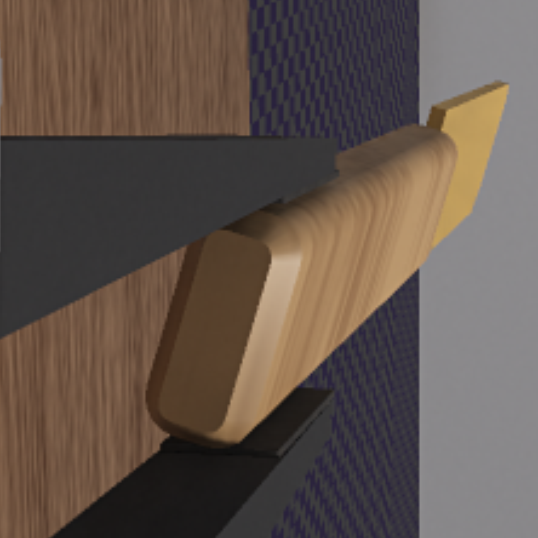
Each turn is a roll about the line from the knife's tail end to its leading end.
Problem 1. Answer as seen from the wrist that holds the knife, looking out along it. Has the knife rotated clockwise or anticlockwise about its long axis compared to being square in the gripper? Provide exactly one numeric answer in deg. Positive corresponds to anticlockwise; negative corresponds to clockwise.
-16
